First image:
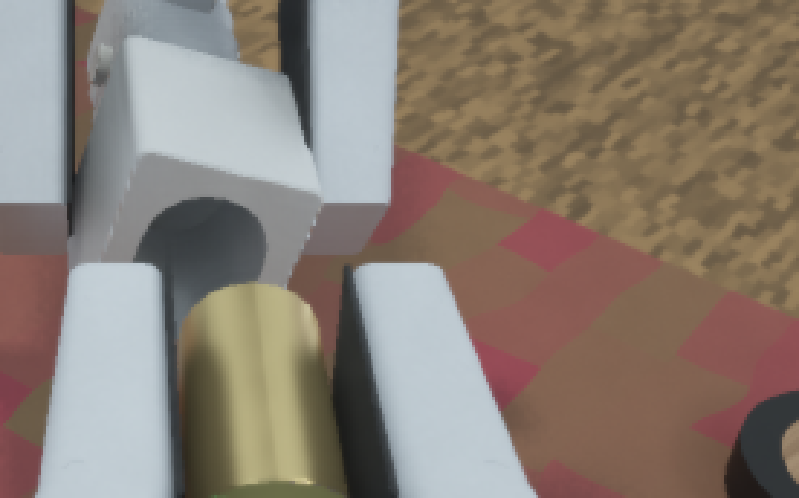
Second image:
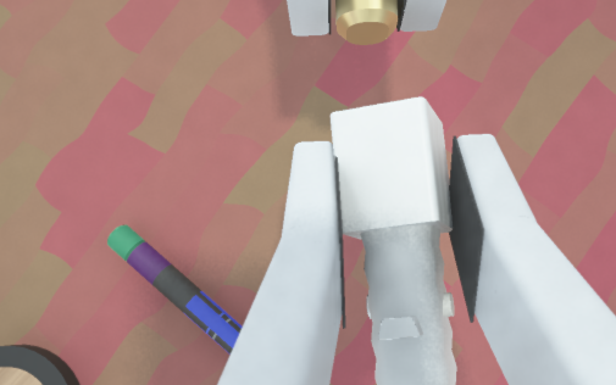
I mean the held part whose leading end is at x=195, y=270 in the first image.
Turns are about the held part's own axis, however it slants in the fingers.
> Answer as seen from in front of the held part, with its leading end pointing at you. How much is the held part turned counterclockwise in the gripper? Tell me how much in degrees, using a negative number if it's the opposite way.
-17
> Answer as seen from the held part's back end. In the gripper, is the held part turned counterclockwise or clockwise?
Counterclockwise
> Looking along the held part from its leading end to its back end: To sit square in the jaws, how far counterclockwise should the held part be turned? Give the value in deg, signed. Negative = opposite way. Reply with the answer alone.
17
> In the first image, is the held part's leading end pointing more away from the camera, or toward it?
Toward
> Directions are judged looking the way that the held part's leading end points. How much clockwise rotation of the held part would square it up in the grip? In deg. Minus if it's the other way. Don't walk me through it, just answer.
17
